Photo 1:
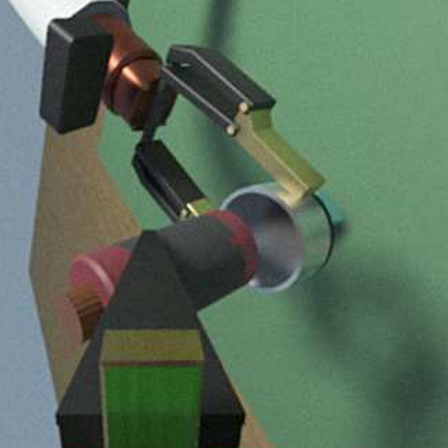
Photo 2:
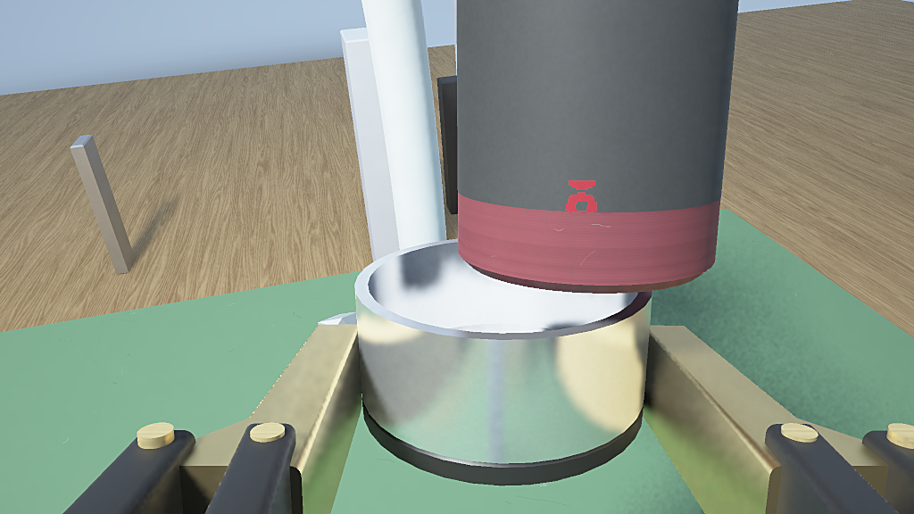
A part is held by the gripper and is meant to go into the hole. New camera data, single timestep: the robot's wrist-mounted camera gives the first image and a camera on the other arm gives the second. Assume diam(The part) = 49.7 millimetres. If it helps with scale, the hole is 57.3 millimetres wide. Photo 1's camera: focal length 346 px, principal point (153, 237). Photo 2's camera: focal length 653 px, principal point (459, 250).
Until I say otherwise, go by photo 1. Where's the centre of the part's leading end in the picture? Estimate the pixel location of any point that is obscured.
(226, 248)
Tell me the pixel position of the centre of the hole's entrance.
(254, 241)
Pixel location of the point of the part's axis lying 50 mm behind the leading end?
(164, 275)
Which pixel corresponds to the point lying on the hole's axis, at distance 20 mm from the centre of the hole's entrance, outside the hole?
(231, 249)
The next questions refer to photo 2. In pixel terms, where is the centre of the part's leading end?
(581, 259)
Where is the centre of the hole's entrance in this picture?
(501, 277)
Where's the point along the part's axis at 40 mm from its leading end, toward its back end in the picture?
(590, 51)
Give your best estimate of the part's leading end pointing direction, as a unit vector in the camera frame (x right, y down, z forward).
[0.00, 0.97, 0.23]
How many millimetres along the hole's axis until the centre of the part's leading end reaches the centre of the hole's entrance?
6.4 mm
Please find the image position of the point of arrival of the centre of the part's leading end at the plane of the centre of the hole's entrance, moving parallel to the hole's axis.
(580, 289)
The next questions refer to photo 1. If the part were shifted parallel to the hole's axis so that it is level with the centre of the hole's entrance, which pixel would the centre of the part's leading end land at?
(233, 245)
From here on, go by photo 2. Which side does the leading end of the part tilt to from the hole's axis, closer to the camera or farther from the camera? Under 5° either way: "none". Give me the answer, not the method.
none
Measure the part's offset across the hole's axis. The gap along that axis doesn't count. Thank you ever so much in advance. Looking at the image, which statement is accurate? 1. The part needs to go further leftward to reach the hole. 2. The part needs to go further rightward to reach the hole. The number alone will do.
1
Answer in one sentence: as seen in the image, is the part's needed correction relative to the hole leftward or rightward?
Its needed correction is leftward.
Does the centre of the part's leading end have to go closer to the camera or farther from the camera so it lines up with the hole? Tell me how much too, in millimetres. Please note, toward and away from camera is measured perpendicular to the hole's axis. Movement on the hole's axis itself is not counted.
Farther, 6.0 mm
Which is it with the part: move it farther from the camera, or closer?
Move it farther from the camera, 6.0 mm.
